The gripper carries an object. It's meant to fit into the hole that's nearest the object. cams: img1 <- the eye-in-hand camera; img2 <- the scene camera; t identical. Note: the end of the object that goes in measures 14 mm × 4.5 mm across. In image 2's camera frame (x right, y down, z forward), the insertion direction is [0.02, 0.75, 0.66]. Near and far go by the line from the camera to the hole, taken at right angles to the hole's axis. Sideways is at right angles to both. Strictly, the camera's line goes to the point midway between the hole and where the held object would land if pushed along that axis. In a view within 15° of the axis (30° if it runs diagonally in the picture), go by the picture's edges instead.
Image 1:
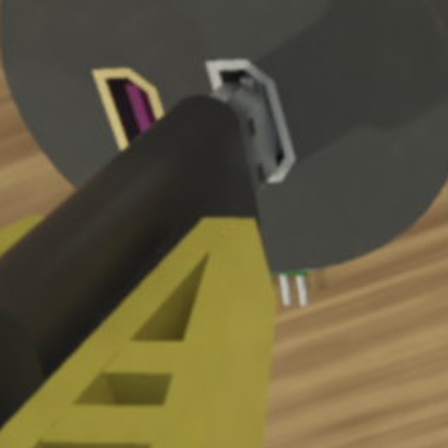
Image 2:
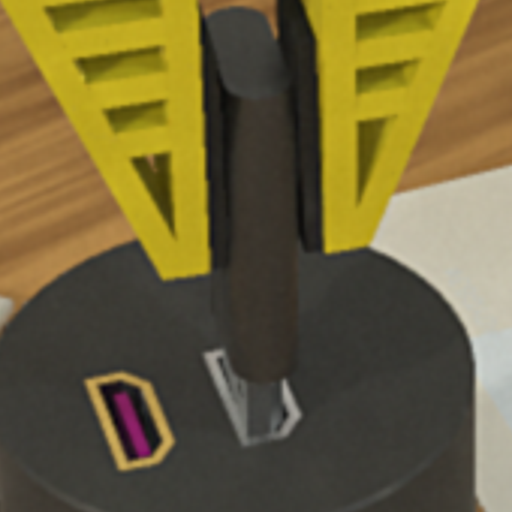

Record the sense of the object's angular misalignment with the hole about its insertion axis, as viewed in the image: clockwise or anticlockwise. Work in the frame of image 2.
clockwise
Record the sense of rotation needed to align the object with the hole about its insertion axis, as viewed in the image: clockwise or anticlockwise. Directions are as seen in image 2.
anticlockwise
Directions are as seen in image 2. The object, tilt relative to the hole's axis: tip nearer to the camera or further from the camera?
nearer
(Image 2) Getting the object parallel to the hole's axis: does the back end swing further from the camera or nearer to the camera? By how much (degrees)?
2° nearer
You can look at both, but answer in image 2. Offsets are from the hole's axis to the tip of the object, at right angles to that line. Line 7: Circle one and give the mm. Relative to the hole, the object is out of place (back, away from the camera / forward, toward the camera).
Forward, toward the camera, 1.4 mm
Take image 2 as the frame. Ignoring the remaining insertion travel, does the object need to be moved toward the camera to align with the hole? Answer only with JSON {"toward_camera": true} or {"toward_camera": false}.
{"toward_camera": false}
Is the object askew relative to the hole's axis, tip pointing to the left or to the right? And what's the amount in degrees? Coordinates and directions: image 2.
2° left
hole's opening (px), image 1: (254, 122)
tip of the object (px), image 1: (252, 133)
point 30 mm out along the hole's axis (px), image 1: (111, 272)
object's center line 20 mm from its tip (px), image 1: (170, 221)
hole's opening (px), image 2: (255, 392)
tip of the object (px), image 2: (254, 398)
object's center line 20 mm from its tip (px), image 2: (251, 253)
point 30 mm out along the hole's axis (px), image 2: (243, 179)
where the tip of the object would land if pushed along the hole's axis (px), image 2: (254, 400)
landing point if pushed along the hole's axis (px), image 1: (254, 132)
